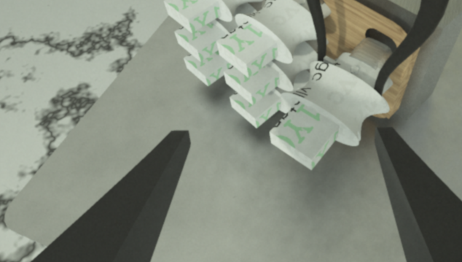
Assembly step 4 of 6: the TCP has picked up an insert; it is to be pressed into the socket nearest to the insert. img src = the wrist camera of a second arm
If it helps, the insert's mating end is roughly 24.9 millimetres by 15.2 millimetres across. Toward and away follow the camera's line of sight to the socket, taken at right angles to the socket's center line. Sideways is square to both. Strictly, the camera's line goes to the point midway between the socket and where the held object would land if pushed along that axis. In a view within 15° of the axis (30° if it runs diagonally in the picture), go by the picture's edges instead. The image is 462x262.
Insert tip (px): [377, 49]
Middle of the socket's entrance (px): [380, 42]
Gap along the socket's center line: 1.6 mm
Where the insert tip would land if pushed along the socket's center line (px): [378, 47]
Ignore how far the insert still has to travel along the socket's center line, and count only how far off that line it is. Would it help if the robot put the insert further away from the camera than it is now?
No
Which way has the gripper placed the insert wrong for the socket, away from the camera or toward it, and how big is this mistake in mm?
Away from the camera, 5.4 mm.
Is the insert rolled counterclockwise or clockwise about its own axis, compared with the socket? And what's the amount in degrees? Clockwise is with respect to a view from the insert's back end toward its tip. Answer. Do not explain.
0 degrees
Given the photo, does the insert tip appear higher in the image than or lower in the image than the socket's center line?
Lower
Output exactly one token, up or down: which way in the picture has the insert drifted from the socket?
down
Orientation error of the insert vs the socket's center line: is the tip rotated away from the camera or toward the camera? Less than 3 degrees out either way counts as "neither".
neither
